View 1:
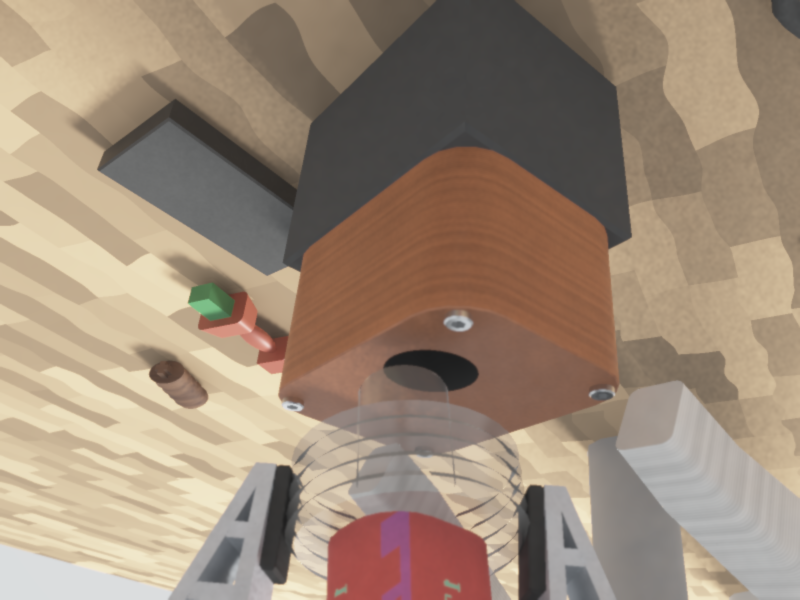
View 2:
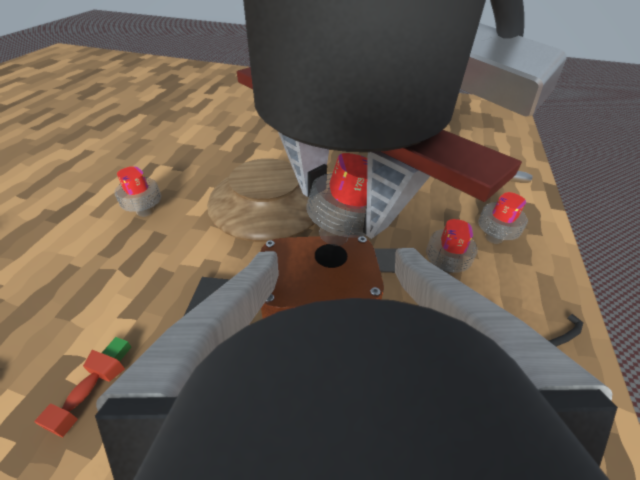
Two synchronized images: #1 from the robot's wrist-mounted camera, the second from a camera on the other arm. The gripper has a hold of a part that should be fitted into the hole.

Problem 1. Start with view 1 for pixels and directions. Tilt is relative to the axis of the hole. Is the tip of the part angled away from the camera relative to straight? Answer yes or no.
yes
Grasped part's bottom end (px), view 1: (403, 391)
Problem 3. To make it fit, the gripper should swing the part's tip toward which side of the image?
Right
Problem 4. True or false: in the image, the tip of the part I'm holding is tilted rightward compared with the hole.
False
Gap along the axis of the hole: 7.1 mm
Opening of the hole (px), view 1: (430, 372)
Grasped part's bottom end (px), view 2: (333, 236)
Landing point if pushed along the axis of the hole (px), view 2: (332, 245)
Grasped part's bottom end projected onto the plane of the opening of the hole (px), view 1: (406, 356)
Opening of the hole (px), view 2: (331, 255)
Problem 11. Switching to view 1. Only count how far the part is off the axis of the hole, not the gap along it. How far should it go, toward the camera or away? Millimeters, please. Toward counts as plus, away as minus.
-5.8 mm
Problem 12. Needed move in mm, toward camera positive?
-5.8 mm
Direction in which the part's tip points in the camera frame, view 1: [-0.02, -0.72, 0.70]
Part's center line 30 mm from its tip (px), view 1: (408, 555)
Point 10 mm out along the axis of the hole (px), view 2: (331, 242)
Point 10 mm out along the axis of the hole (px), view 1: (427, 421)
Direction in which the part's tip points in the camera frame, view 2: [-0.25, 0.75, 0.61]
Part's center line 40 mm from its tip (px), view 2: (356, 172)
